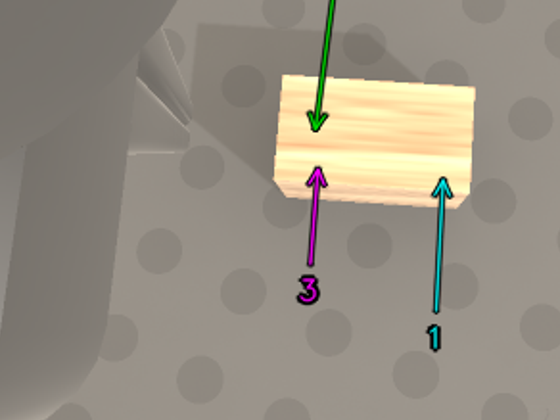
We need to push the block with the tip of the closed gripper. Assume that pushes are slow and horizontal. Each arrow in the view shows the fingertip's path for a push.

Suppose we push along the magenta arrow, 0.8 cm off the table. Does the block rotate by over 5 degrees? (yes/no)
yes
